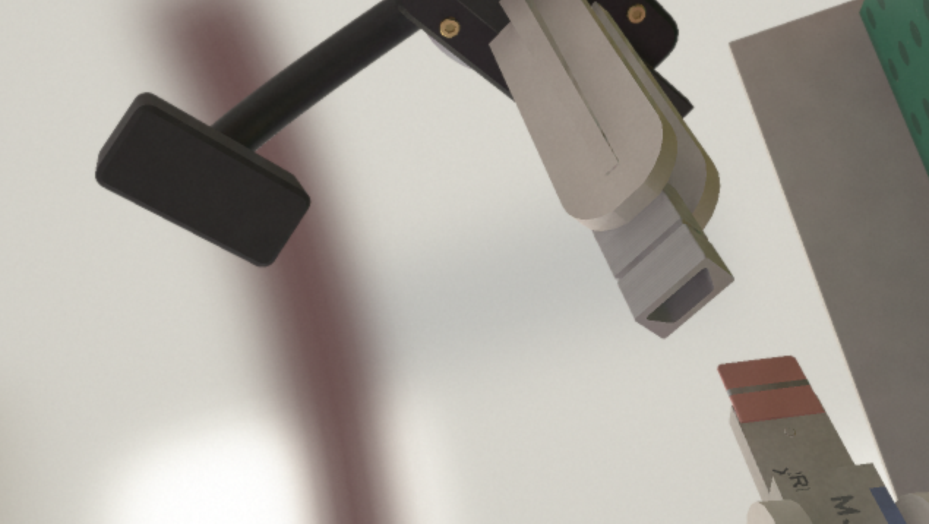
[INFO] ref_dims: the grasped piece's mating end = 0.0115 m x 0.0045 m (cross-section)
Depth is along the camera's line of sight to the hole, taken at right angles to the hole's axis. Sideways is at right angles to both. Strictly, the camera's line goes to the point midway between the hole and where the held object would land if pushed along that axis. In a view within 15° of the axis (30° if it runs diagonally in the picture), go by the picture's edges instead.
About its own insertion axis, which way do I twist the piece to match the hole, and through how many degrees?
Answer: Counterclockwise, through 42 degrees.
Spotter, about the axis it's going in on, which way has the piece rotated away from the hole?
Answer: Clockwise
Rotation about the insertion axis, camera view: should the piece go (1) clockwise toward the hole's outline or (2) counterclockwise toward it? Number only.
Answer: 2
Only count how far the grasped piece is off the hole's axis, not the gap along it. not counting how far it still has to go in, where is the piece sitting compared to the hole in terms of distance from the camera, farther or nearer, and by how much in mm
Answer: farther, 10.2 mm
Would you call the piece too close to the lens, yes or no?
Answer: No
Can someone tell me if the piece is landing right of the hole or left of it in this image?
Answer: It's landing right of it.
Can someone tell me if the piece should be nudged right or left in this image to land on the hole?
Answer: It should be nudged left.
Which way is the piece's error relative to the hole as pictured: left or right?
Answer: Right
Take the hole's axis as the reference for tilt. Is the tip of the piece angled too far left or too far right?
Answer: Too far right
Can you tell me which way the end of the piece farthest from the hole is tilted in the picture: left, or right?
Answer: Left
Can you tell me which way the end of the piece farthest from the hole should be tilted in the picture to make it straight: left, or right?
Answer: Right
